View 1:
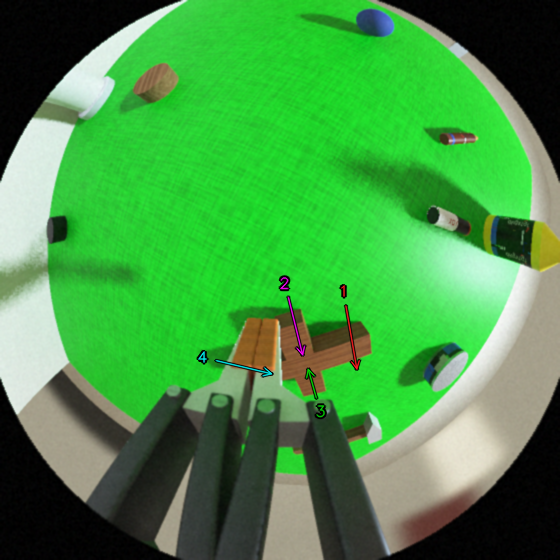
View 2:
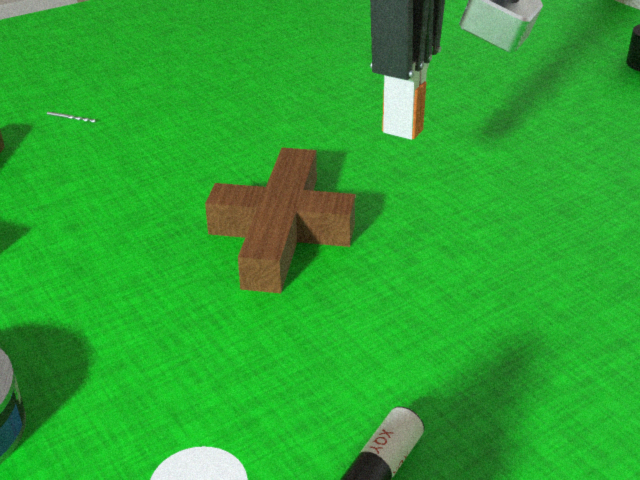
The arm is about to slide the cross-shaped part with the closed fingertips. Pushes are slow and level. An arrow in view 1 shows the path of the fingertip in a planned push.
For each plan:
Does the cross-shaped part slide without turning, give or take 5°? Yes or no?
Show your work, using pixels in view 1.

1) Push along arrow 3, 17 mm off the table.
Center of mass: (302, 357)
Path: (316, 398) to (308, 369)
Looking along the push, its line passes 3 mm right of the center of mass.
That leaves almost no lever to turn it.
Answer: Yes
